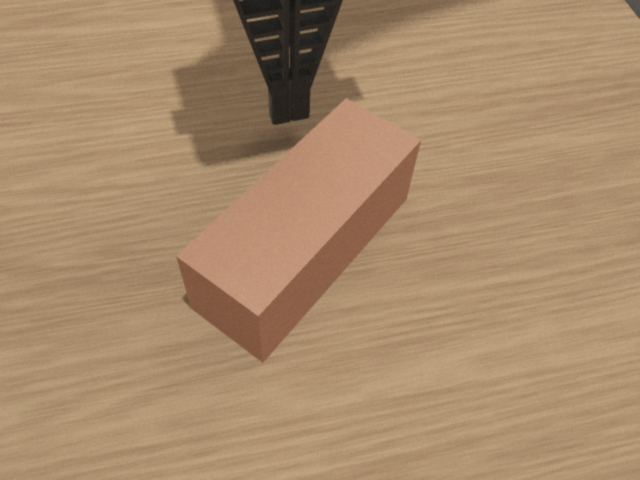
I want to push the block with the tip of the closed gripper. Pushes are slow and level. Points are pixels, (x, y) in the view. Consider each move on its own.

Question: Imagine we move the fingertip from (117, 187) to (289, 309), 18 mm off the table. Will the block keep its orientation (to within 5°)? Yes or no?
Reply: No

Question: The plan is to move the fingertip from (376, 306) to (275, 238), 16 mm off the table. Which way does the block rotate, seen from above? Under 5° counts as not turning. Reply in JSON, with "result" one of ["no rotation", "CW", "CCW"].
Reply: {"result": "CW"}

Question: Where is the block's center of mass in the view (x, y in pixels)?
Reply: (306, 223)

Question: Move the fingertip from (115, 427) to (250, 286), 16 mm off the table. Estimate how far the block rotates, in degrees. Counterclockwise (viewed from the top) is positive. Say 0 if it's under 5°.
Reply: 0

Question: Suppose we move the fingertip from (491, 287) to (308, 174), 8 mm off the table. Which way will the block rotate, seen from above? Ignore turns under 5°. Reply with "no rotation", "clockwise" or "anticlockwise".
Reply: anticlockwise

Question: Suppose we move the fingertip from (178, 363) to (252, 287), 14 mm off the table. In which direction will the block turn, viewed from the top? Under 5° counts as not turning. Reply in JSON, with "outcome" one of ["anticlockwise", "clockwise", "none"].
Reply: {"outcome": "none"}

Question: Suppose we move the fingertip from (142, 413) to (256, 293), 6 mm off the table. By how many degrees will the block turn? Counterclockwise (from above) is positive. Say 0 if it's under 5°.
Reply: 0

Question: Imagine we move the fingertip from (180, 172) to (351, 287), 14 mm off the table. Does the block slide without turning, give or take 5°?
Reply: No
